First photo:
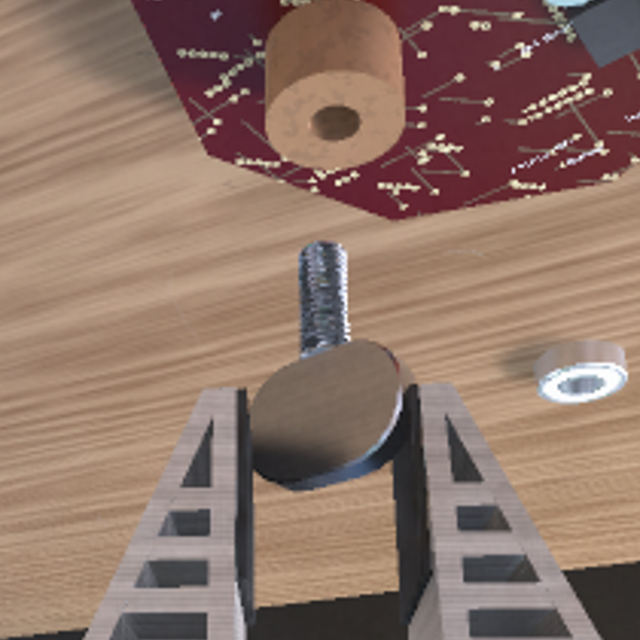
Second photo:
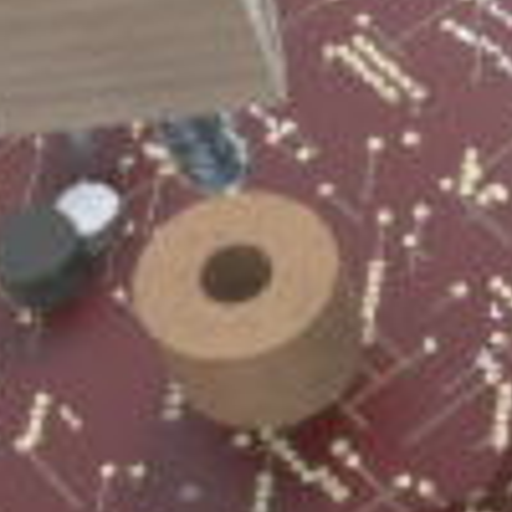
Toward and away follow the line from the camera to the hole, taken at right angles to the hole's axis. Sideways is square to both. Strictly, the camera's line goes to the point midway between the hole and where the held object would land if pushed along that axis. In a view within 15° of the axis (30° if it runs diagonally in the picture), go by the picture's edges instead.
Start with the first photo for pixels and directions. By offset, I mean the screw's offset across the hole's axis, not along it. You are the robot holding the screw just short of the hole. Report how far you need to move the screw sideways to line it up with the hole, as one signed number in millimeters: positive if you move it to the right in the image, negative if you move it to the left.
+1.9 mm
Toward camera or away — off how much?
2.4 mm away from the camera.
